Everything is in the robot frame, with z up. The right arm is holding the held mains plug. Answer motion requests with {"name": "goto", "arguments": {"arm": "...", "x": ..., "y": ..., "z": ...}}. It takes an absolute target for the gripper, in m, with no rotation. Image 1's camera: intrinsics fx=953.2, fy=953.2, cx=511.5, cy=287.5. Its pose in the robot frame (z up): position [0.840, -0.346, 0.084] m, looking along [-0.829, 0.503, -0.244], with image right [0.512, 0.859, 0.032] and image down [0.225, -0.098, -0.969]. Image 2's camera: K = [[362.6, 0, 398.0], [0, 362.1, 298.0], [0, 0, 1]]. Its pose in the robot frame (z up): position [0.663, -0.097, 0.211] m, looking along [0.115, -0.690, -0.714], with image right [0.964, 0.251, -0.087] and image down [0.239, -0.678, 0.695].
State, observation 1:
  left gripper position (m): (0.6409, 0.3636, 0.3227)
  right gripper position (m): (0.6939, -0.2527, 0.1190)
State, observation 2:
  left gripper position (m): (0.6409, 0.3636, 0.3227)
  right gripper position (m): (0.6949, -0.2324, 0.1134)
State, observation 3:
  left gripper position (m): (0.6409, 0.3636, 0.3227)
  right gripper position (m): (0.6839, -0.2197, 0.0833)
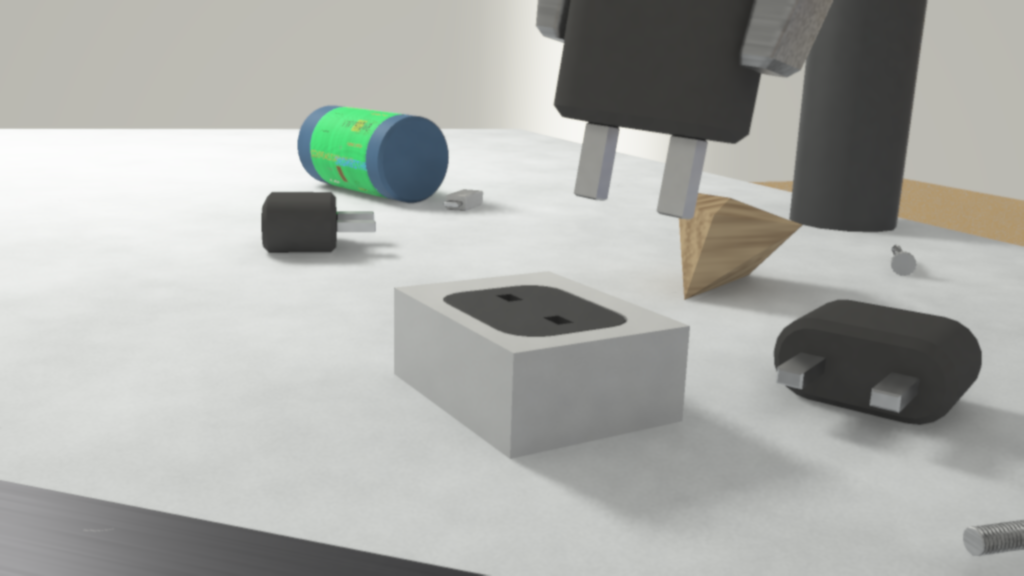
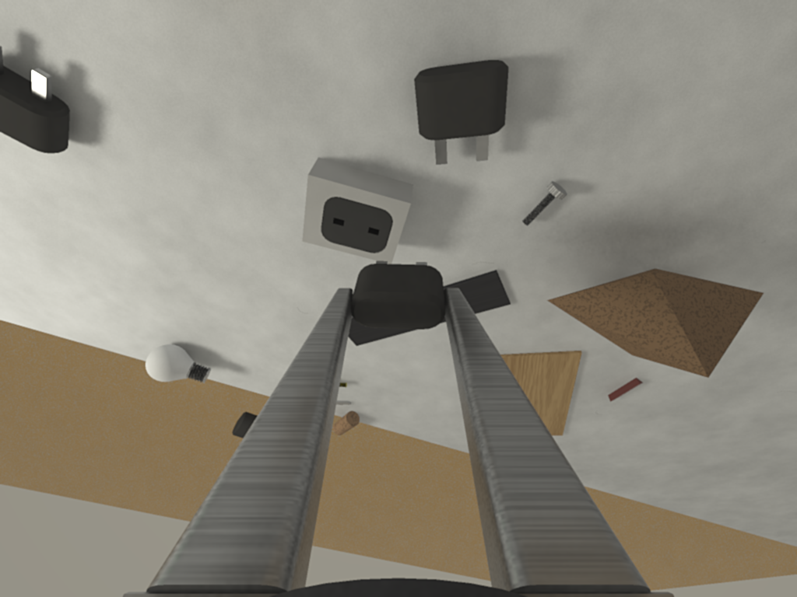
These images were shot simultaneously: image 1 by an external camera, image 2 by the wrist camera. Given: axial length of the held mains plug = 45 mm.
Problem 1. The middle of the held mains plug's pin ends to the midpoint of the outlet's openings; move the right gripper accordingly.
{"name": "goto", "arguments": {"arm": "right", "x": 0.6535, "y": -0.2234, "z": 0.0542}}

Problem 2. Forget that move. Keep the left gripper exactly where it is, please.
{"name": "goto", "arguments": {"arm": "left", "x": 0.6409, "y": 0.3636, "z": 0.3227}}

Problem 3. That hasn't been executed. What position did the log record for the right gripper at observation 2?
(0.6949, -0.2324, 0.1134)

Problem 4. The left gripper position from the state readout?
(0.6409, 0.3636, 0.3227)
